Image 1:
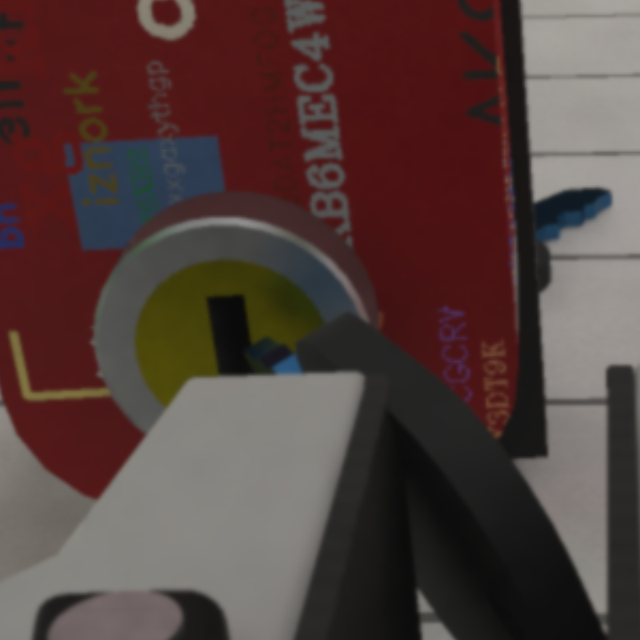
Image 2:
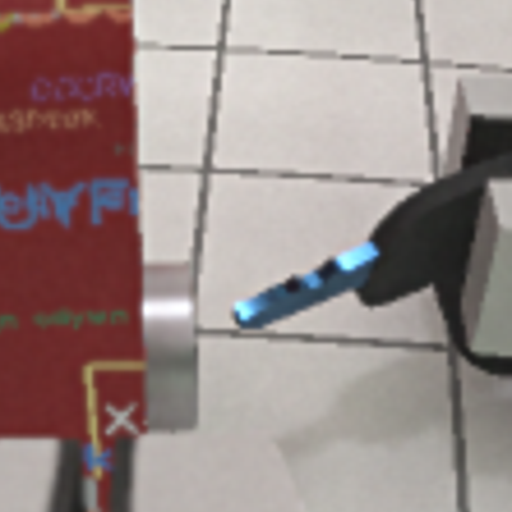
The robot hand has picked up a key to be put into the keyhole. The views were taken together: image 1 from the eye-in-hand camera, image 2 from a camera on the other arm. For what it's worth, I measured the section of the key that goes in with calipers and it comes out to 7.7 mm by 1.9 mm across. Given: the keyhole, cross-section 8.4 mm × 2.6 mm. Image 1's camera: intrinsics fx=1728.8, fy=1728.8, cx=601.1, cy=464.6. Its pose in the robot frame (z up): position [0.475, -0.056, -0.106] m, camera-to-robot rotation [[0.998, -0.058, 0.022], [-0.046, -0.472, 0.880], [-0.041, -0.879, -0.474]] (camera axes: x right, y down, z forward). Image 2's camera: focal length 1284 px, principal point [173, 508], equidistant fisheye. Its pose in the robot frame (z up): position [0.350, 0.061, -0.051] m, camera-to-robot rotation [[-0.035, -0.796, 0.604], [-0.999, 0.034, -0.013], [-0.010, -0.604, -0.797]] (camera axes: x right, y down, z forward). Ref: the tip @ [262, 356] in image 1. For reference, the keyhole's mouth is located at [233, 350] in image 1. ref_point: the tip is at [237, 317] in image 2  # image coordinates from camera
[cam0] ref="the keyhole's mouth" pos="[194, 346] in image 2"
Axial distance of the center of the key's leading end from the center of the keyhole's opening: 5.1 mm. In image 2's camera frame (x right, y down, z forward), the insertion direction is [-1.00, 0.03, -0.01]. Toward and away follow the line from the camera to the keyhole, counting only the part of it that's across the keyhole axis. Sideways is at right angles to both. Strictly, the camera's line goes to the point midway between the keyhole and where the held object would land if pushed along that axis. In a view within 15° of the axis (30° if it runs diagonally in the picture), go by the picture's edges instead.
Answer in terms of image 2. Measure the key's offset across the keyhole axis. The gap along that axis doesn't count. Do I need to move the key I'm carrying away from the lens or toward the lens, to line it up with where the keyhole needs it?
I need to move it toward the lens.
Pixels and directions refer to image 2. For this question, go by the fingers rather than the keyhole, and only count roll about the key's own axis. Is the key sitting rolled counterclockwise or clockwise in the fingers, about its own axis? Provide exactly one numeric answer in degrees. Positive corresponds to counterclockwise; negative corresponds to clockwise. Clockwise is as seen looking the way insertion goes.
18.8
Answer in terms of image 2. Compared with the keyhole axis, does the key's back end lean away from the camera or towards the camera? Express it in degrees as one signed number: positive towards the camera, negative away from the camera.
-20.0
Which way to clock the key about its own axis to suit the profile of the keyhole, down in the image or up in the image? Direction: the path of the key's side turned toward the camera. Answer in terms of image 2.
Up
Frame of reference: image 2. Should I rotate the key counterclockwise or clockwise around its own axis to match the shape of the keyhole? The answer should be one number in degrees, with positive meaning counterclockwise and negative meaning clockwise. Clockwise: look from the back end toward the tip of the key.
-18.6
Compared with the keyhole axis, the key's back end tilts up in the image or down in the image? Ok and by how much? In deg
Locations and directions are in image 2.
Up, 19.9 degrees
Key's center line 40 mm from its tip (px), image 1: [550, 623]
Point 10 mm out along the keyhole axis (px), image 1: [212, 414]
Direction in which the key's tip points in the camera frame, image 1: [-0.51, -0.38, 0.77]
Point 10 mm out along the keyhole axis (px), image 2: [281, 343]
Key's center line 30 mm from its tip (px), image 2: [442, 233]
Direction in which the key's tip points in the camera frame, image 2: [-0.87, 0.41, -0.28]
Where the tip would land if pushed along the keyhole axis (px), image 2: [193, 318]
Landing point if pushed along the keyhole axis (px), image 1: [271, 326]
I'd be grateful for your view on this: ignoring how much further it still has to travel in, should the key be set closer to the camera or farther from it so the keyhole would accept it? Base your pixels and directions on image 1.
farther
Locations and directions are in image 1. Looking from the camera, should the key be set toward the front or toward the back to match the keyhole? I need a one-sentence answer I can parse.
It should be set toward the back.
